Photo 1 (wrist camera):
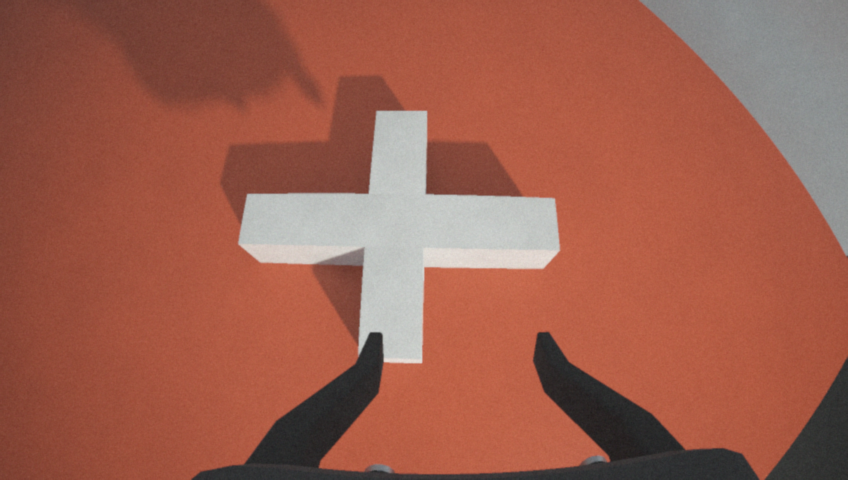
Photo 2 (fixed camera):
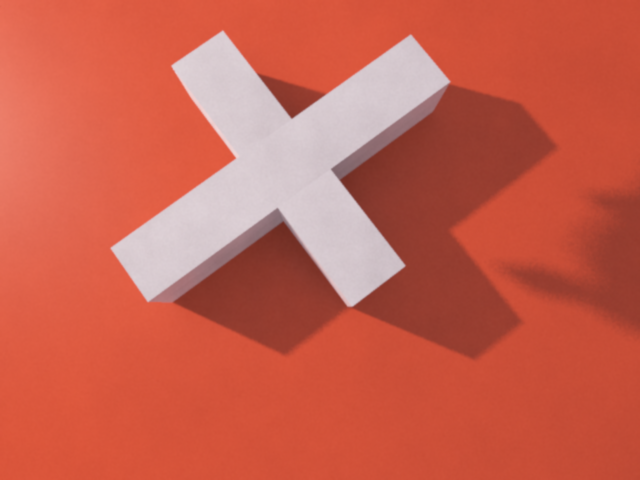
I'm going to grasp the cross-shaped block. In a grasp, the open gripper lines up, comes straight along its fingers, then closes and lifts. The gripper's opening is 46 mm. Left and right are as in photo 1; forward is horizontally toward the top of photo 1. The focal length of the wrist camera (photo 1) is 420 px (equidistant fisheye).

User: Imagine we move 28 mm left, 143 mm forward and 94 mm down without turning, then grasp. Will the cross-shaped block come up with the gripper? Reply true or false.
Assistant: true

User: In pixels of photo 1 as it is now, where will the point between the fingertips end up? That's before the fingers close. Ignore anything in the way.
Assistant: (397, 129)

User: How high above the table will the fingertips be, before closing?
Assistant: 12 mm

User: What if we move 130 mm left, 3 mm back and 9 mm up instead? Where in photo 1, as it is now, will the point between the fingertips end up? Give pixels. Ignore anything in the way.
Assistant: (88, 331)

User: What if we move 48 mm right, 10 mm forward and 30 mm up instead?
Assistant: (651, 288)

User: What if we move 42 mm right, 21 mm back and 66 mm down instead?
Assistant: (540, 403)
